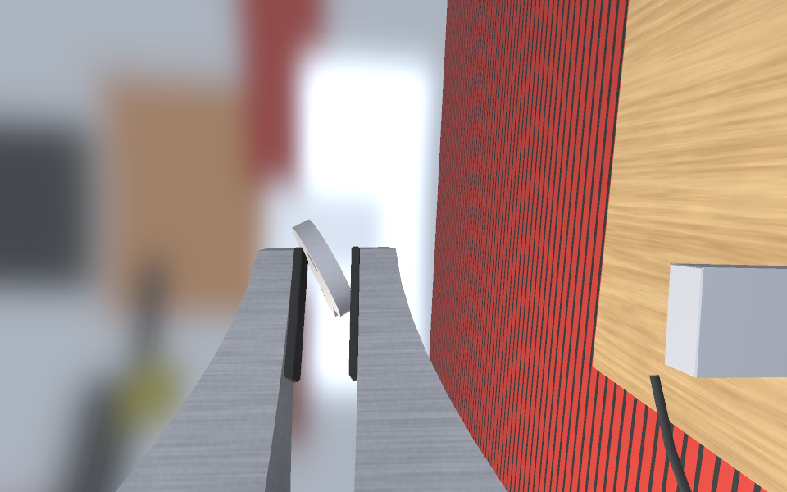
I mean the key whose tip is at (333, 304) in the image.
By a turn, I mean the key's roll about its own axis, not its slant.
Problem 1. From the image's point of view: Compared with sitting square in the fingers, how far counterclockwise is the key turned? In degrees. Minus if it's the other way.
+30
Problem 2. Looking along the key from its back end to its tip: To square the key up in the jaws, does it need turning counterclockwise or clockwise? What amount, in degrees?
30 degrees clockwise
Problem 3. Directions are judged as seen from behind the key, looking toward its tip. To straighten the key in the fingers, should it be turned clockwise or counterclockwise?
Clockwise
